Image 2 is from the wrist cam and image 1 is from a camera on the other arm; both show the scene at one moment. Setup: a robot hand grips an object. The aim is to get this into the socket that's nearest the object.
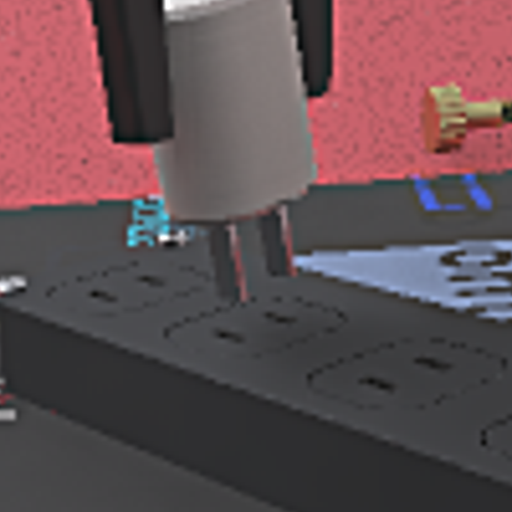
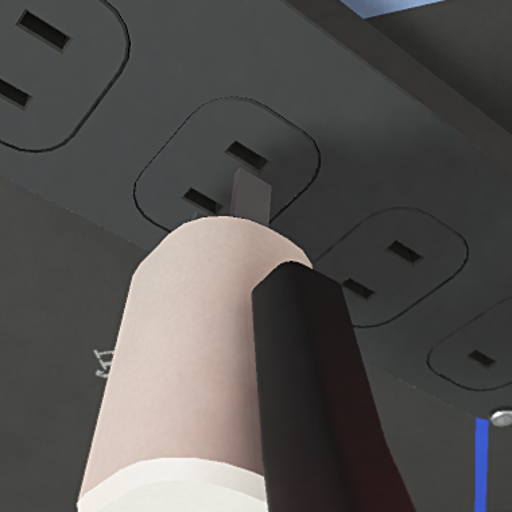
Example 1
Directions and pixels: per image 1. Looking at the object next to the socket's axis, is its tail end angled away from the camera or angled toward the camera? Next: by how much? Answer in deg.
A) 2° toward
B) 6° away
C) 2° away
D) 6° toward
A
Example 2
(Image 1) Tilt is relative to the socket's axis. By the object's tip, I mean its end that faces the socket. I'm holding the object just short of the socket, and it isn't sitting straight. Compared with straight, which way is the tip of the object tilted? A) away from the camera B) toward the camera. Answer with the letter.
A
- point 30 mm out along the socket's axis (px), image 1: [247, 167]
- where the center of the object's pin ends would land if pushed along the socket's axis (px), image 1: [260, 324]
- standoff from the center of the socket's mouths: 0.007 m
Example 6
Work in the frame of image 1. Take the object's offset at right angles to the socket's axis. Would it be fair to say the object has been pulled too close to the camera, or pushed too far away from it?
pushed
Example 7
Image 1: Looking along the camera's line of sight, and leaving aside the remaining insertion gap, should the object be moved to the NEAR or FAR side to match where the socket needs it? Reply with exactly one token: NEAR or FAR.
NEAR
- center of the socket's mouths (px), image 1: [254, 326]
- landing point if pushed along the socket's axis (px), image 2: [229, 174]
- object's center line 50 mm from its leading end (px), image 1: [209, 17]
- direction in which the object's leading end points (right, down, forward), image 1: [0.22, 0.87, 0.44]
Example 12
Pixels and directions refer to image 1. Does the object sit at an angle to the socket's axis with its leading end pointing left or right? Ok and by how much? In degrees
right, 7°
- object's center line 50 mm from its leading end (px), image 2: [193, 490]
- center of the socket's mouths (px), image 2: [225, 180]
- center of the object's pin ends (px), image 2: [230, 199]
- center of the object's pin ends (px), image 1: [258, 288]
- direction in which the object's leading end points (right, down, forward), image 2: [0.11, -0.70, 0.70]
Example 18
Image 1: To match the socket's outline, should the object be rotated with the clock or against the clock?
with
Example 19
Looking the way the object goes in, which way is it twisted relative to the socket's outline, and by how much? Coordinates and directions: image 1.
Counterclockwise, 3°
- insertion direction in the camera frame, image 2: [-0.01, -0.66, 0.75]
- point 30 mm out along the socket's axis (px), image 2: [230, 310]
